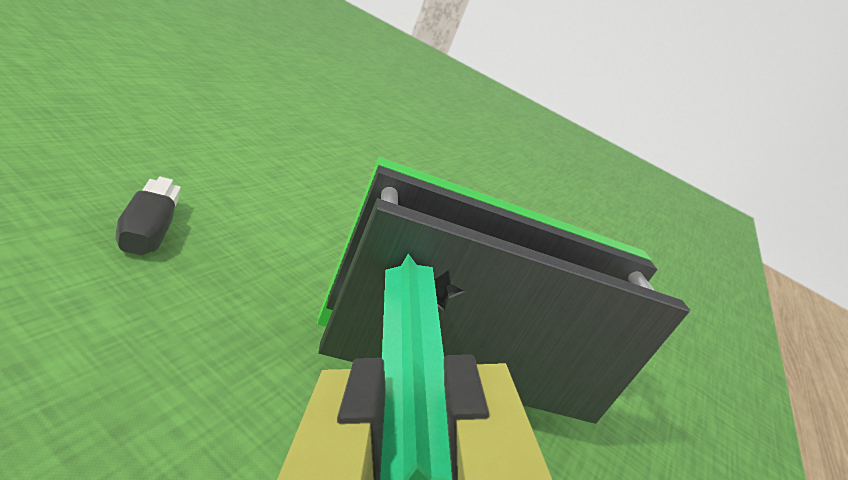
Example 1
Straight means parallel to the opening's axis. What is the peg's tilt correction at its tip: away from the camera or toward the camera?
The tip needs 4° toward the camera.
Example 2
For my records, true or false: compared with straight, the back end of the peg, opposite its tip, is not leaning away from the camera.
True
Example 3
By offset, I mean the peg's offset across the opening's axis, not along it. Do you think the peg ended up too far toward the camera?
Yes
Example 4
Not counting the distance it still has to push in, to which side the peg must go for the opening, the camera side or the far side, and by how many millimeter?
To the far side, 7.9 mm.
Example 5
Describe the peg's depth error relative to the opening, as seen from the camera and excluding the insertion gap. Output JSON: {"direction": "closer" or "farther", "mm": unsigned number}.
{"direction": "closer", "mm": 7.9}
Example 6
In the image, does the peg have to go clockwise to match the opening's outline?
Yes.
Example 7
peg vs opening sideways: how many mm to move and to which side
7.6 mm, right
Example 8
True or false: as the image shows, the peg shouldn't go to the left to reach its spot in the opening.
True
